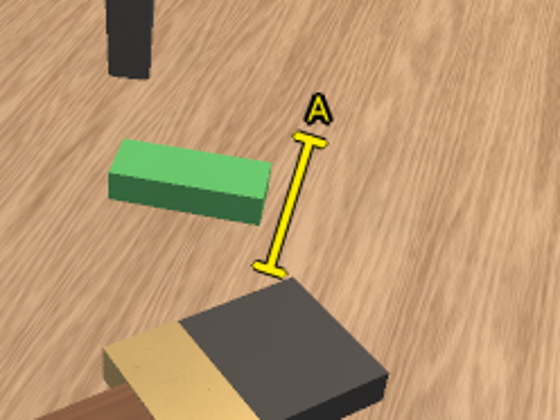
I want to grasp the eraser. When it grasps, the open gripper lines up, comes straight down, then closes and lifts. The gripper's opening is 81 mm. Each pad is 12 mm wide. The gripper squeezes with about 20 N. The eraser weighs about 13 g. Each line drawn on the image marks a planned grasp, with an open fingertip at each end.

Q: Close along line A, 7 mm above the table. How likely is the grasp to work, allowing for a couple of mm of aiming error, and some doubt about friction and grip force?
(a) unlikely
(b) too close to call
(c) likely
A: a
